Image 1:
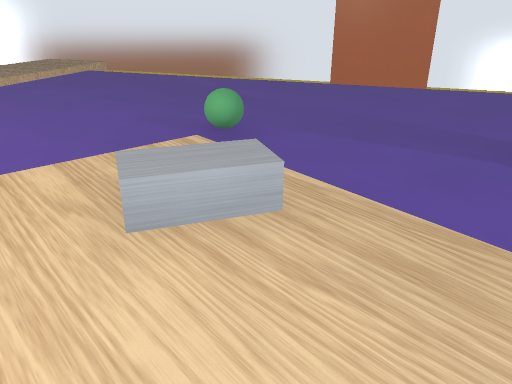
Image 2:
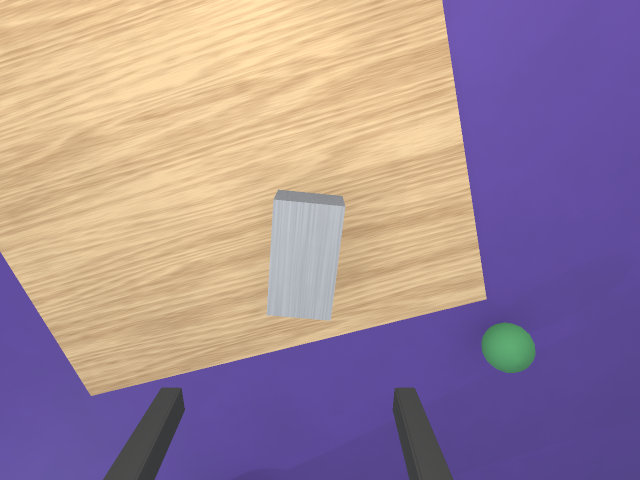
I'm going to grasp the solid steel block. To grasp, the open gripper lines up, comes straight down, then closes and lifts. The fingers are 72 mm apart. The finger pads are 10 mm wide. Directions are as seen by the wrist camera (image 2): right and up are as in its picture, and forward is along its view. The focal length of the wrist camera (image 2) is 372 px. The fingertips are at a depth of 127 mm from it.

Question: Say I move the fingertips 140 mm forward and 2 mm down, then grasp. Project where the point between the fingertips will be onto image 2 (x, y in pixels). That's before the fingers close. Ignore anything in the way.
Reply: [305, 319]

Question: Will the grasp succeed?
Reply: No.
